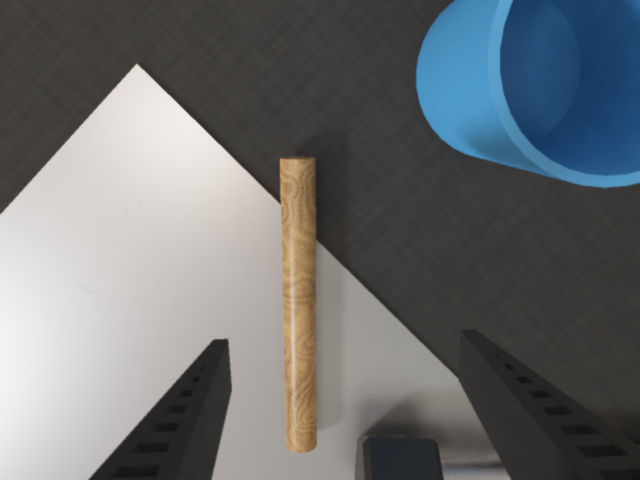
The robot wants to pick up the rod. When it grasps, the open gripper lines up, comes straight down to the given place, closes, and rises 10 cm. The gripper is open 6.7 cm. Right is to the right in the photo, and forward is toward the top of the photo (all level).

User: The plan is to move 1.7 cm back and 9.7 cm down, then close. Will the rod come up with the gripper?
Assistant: No

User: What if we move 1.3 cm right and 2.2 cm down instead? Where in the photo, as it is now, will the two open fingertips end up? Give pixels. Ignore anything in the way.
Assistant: [278, 333] and [479, 325]

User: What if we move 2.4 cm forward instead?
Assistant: [226, 284] and [464, 275]

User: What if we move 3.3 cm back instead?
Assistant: [234, 464] and [452, 454]

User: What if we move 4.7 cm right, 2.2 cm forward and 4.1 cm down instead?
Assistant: [373, 251] and [558, 245]

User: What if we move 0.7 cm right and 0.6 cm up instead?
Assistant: [251, 373] and [488, 364]

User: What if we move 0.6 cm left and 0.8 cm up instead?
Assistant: [203, 378] and [445, 368]

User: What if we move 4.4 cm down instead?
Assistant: [246, 309] and [425, 303]

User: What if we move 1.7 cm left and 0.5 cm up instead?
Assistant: [167, 374] and [406, 364]
